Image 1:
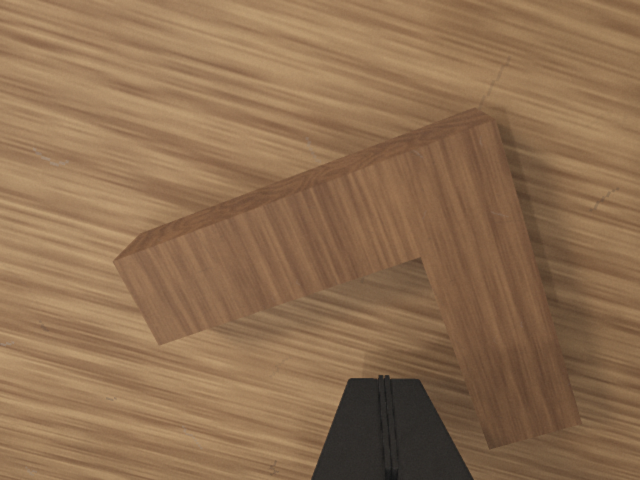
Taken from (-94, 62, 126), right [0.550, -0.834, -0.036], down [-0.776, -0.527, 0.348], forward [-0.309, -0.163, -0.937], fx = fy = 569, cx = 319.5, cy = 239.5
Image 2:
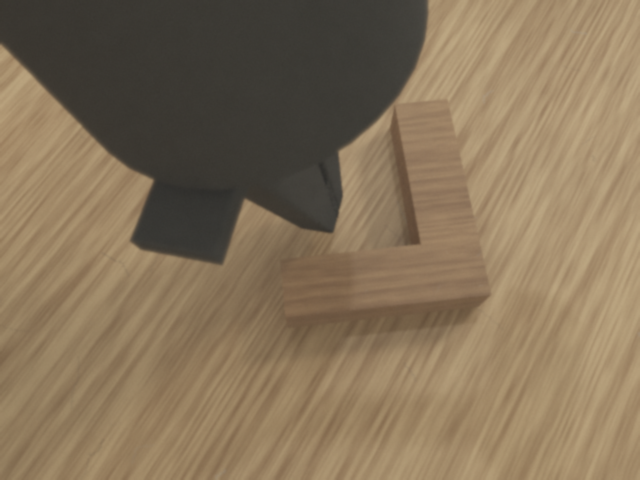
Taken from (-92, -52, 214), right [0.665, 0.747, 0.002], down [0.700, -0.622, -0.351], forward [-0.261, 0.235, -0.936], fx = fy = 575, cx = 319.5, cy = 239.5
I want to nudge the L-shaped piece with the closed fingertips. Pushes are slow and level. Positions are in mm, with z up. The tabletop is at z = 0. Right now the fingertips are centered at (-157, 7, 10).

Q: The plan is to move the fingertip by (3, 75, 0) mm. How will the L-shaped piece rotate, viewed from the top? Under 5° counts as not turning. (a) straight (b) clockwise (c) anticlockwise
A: b

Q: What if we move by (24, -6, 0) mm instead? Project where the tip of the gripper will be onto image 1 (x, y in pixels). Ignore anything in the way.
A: (466, 334)
